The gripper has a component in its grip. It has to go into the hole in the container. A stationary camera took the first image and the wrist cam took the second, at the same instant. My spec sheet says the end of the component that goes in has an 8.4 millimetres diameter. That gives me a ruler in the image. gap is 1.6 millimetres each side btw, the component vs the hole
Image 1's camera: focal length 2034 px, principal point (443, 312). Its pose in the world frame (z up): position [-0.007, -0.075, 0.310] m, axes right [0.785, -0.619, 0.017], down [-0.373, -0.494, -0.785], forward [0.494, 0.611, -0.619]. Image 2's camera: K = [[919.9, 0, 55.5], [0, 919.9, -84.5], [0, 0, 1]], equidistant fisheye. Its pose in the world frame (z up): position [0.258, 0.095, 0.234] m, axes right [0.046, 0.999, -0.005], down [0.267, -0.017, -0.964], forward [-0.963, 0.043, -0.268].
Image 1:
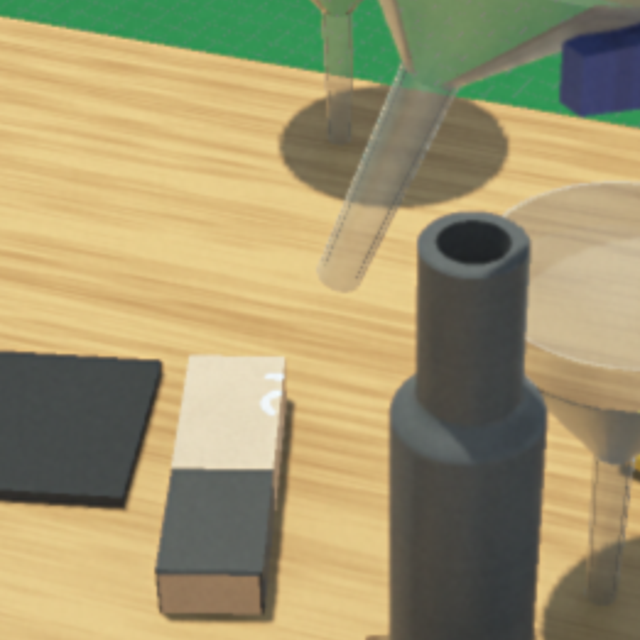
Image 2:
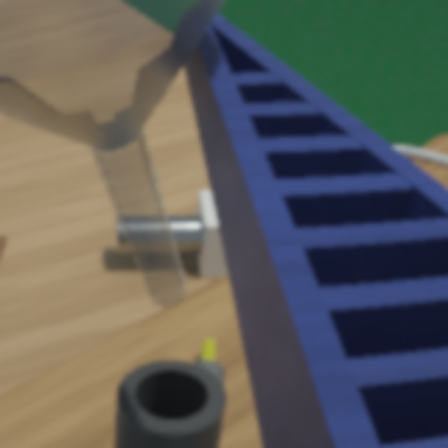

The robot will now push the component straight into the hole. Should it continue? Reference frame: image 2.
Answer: Not yet. Swing the component's top 14° to the right and 15° further from the camera, pivoting on its lower end. Shift the component 0.19 cm to the right and 2.35 cm nearer to the camera. Then push it straight in.
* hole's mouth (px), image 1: (473, 242)
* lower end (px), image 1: (338, 276)
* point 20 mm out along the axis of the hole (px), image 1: (477, 132)
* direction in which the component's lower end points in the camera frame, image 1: [-0.35, 0.67, 0.66]
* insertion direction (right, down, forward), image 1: [-0.02, 0.79, 0.62]
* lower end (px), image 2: (168, 292)
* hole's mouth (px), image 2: (171, 394)
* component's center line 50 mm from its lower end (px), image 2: (98, 84)
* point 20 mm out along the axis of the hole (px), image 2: (180, 299)
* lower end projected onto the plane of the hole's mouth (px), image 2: (168, 302)
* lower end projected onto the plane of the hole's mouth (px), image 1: (338, 289)

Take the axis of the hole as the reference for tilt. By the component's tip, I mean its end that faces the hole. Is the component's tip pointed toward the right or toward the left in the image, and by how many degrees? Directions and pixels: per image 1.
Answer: Toward the left, 19°
